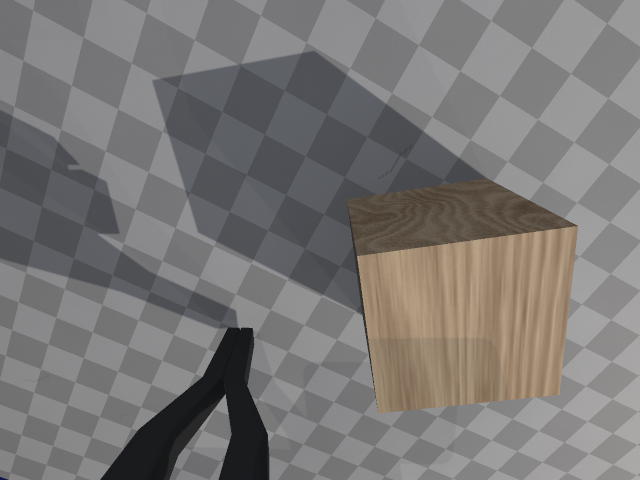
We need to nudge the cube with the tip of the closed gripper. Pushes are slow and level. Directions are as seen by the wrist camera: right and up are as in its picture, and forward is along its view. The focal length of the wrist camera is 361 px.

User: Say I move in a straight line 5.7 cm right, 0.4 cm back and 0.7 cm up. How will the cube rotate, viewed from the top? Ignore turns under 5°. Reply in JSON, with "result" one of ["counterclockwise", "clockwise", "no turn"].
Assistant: {"result": "counterclockwise"}

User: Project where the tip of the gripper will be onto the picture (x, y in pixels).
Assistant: (386, 320)
